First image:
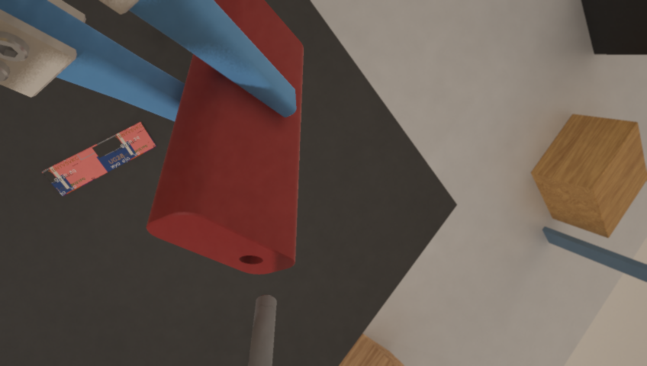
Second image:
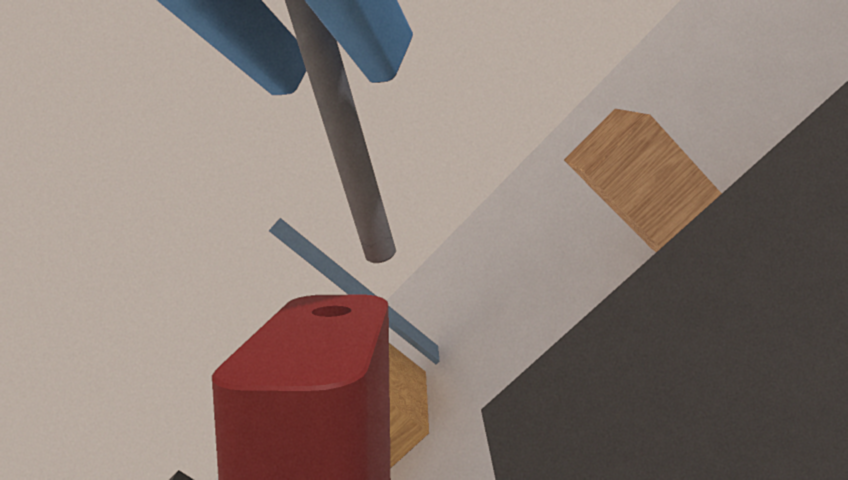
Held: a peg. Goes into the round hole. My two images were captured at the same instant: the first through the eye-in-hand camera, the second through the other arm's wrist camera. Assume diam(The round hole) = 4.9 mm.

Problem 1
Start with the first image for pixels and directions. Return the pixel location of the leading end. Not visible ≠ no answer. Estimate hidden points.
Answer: (266, 299)
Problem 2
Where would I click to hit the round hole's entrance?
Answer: (251, 259)
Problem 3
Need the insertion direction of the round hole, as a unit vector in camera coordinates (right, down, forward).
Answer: [0.00, -0.85, 0.53]
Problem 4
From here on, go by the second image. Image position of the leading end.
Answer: (381, 257)
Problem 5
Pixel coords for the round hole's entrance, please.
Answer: (331, 311)
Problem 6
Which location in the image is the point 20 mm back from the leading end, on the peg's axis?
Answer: (341, 122)
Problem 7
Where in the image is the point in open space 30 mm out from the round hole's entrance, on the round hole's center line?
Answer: (324, 60)
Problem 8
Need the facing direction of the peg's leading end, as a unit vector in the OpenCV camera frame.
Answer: [0.23, 0.89, 0.39]
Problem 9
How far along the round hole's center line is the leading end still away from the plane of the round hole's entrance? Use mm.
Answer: 4.8 mm
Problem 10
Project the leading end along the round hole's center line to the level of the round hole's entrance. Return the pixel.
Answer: (382, 289)
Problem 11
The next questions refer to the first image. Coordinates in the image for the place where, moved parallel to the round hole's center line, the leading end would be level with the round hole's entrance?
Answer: (268, 279)
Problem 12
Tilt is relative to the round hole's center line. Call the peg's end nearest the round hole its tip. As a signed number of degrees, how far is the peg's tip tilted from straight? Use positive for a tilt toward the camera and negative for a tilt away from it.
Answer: -20°
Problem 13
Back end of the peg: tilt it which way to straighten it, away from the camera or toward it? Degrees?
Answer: Away from the camera, 20°
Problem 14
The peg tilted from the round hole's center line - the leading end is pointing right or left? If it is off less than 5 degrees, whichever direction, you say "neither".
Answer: neither
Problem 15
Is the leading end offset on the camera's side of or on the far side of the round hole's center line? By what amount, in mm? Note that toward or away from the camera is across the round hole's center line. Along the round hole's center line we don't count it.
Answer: 11.7 mm to the far side
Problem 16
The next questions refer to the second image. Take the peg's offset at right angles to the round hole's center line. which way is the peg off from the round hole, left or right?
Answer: right
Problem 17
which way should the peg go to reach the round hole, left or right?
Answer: left
